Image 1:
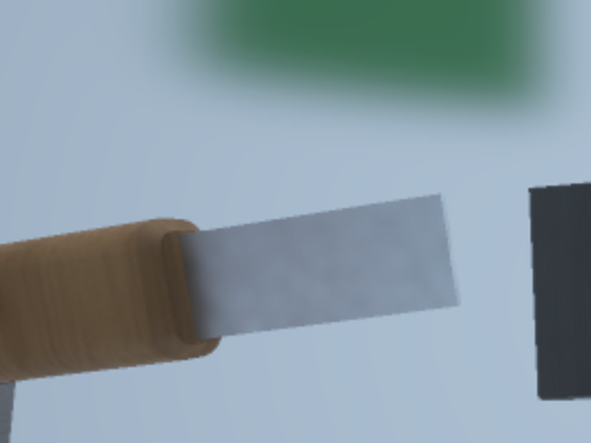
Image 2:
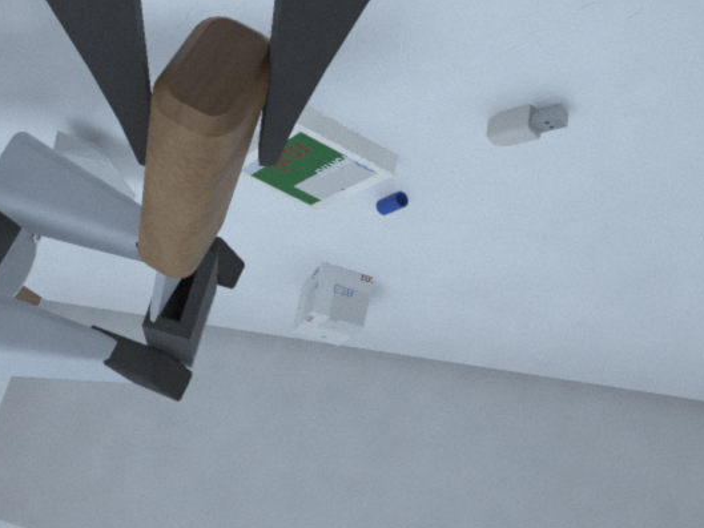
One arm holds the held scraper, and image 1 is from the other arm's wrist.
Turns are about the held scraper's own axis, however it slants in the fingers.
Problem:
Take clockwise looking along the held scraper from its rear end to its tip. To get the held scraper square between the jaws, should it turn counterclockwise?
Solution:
yes

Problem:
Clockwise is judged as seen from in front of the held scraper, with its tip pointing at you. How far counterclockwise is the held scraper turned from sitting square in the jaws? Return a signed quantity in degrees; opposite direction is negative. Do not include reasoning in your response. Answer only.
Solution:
29

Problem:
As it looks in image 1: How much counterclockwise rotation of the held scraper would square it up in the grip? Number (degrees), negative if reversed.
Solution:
-29
